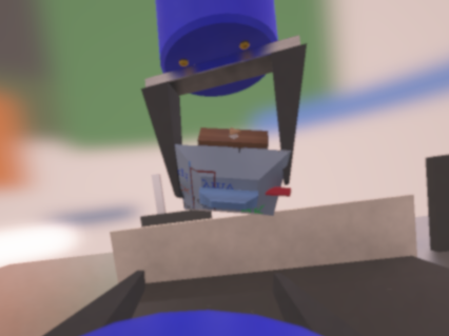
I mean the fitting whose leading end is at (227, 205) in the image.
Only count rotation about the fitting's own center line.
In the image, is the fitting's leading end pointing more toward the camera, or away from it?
Toward
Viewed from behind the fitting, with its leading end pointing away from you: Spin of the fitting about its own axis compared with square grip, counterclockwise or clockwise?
Counterclockwise
